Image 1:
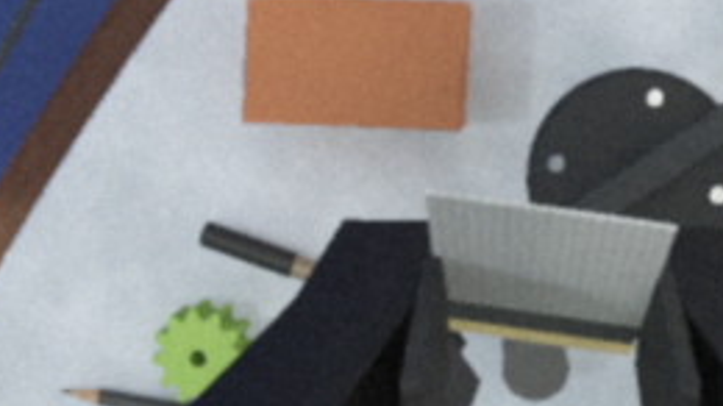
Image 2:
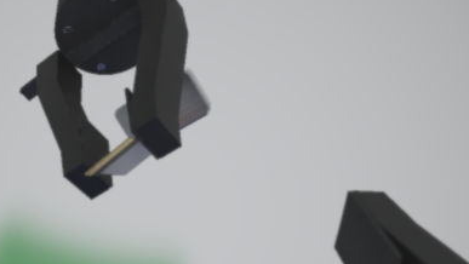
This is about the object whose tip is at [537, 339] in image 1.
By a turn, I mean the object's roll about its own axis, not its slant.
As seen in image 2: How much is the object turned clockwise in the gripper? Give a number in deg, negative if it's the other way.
-7.3
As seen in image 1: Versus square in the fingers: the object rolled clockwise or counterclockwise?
Clockwise
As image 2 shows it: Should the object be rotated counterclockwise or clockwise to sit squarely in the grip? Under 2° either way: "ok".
Clockwise
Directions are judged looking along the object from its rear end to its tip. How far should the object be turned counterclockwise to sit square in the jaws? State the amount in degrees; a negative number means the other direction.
7.3
